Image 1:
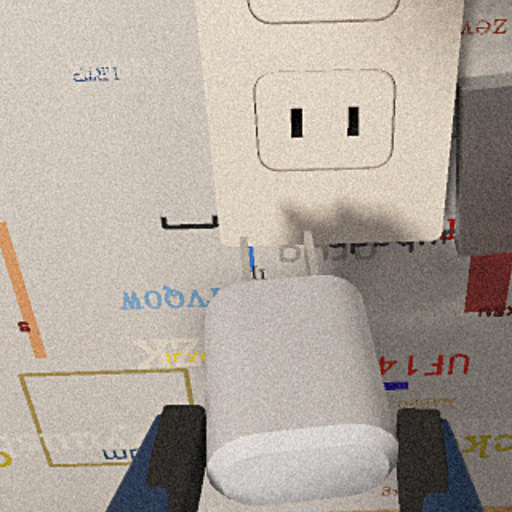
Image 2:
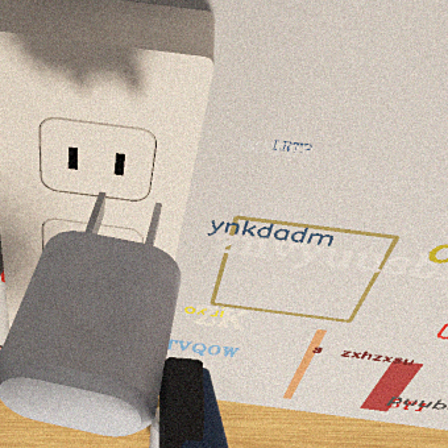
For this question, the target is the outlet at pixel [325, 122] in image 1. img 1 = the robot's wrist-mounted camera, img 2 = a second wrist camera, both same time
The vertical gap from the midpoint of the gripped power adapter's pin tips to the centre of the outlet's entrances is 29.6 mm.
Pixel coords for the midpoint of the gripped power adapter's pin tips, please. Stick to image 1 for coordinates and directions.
(275, 245)
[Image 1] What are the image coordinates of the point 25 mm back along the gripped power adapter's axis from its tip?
(287, 333)
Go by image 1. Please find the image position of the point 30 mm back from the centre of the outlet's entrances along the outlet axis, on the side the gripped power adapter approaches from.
(331, 195)
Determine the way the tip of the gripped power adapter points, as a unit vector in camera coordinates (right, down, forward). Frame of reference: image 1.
[-0.11, -0.60, 0.79]
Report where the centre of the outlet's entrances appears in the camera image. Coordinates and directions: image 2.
(96, 161)
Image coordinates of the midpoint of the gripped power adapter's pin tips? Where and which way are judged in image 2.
(129, 207)
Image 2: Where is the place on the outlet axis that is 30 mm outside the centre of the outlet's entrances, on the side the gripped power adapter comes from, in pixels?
(79, 239)
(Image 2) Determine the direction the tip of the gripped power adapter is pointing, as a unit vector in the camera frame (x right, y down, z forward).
[0.20, -0.71, 0.68]
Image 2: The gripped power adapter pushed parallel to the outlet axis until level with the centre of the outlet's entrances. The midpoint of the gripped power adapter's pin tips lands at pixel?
(141, 129)
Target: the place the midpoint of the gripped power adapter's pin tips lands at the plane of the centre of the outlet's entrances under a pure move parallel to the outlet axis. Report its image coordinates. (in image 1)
(277, 169)
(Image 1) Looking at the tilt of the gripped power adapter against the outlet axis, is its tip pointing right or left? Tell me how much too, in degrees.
Left, 5°
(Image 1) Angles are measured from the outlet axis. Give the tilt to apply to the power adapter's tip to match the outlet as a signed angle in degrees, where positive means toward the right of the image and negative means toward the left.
+5°
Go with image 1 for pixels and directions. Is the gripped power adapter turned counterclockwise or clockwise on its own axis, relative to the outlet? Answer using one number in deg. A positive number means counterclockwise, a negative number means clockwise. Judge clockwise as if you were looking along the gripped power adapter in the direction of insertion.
0
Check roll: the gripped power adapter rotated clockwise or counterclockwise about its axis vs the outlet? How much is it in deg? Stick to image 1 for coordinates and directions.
0°
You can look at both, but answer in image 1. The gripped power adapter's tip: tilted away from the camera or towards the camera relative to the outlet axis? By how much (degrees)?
Towards, 2°
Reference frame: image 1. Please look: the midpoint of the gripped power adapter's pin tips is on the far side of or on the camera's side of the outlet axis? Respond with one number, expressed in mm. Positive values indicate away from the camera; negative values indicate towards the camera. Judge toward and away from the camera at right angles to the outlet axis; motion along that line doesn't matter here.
11.9
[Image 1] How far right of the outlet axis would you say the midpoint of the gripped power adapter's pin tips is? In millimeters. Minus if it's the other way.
-11.0
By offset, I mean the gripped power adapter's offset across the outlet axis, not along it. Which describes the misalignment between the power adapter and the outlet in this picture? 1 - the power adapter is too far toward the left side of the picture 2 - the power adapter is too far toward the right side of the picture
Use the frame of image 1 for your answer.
1
